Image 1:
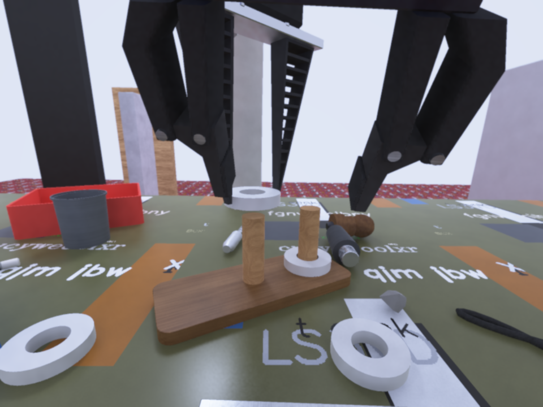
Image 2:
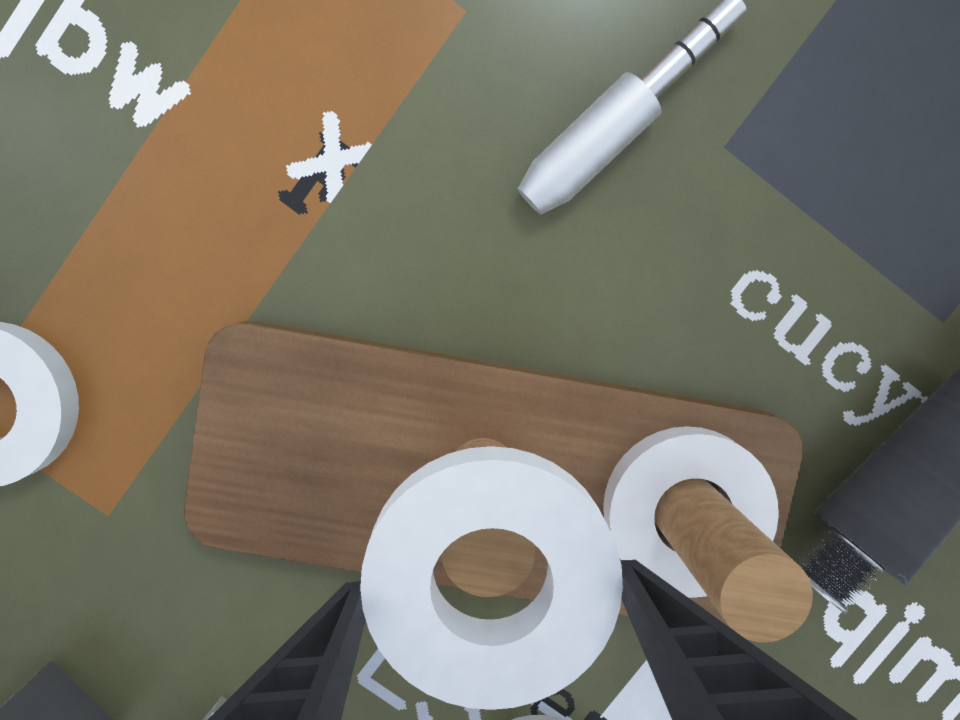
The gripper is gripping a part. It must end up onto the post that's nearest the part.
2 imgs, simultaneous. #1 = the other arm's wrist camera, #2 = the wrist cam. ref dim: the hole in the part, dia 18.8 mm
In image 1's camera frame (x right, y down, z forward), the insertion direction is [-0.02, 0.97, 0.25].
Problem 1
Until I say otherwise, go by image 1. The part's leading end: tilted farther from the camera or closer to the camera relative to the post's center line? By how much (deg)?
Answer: 0°
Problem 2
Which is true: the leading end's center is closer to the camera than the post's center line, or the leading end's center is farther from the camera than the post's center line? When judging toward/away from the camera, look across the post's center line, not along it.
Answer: Farther
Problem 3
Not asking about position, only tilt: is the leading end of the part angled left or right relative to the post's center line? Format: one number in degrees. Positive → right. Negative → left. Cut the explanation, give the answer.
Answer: 0
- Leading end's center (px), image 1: [252, 203]
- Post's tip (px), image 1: [253, 215]
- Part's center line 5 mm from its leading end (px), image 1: [252, 196]
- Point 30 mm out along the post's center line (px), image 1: [253, 174]
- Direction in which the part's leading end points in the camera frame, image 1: [-0.02, 0.97, 0.25]
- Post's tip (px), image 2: [488, 552]
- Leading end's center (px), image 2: [490, 565]
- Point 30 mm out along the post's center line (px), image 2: [494, 638]
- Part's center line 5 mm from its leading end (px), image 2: [491, 578]
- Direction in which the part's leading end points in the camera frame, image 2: [-0.02, -0.13, 0.99]
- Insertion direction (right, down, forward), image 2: [-0.02, -0.13, 0.99]
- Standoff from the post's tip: 9.0 mm
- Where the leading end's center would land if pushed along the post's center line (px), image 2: [488, 544]
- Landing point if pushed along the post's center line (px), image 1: [252, 215]
